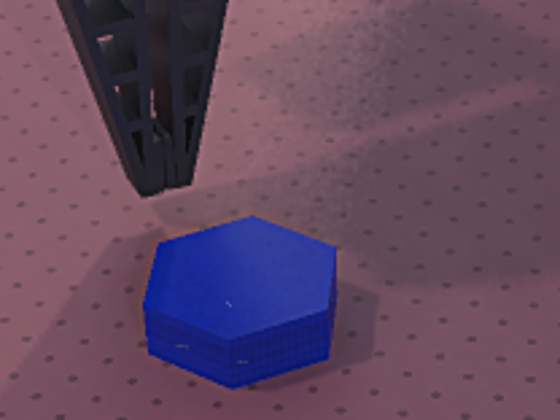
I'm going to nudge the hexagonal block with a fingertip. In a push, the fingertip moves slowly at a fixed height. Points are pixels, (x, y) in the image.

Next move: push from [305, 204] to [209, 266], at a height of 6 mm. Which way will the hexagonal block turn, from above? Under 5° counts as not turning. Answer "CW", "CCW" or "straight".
CCW

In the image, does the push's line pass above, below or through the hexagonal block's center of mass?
Above it

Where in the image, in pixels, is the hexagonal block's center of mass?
[242, 300]

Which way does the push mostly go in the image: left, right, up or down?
left
